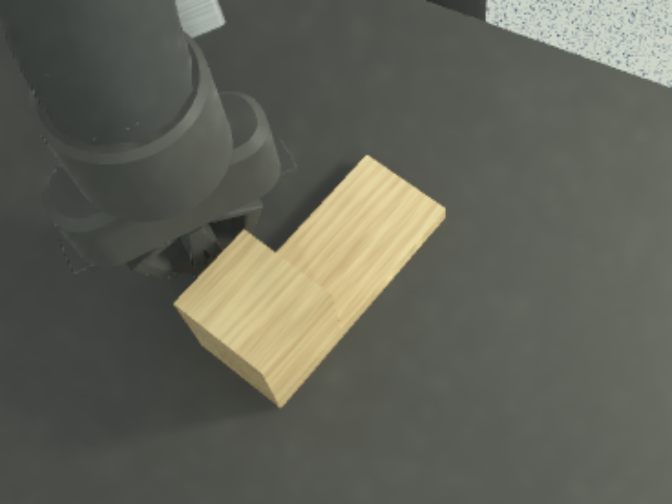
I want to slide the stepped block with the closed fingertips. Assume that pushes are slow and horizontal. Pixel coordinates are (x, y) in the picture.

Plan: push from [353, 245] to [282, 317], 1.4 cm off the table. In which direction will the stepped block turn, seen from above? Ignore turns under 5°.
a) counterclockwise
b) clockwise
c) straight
c
